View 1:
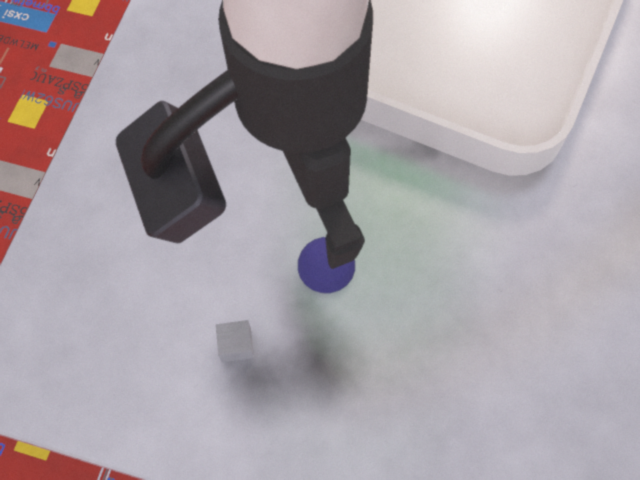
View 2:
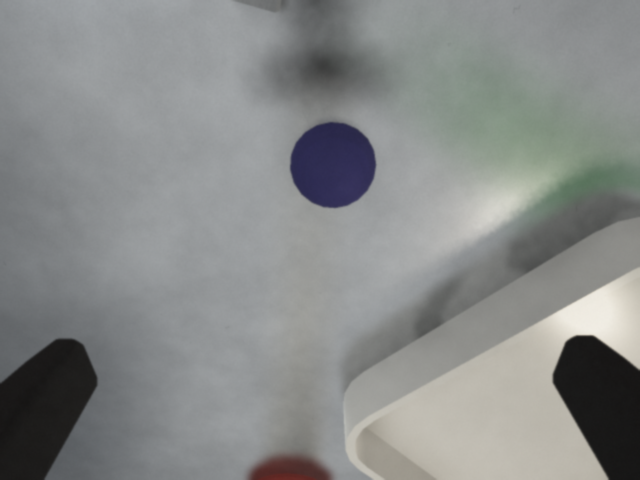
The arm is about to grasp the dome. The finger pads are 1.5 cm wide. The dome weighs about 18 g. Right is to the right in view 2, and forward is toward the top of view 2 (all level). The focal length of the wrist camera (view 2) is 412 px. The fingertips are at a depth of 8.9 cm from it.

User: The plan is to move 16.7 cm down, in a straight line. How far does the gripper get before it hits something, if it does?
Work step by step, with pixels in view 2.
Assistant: Path of the gripper's tip: [322, 360] to [322, 134]
Height above the table: 15.9 cm to -0.9 cm
After 16.0 cm, a finger hits the table at [415, 147].
Answer: About 16.0 cm

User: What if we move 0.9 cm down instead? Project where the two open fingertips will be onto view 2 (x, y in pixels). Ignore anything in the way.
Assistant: [108, 333] and [540, 330]

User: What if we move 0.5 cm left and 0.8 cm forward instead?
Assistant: [54, 334] and [544, 330]

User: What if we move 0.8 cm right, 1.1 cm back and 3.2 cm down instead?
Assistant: [179, 305] and [522, 302]

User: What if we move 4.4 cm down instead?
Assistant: [160, 252] and [487, 249]
